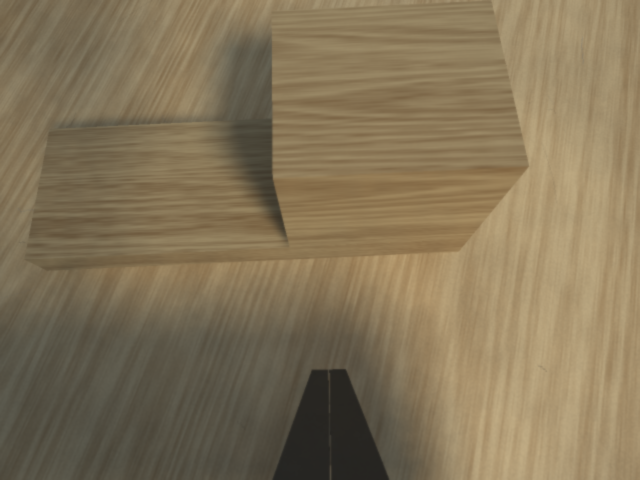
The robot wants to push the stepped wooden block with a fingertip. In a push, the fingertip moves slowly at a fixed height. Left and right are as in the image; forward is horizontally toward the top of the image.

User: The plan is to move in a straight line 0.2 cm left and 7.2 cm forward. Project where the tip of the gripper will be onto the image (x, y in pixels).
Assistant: [322, 180]

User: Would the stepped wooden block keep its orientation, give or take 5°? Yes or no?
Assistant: Yes
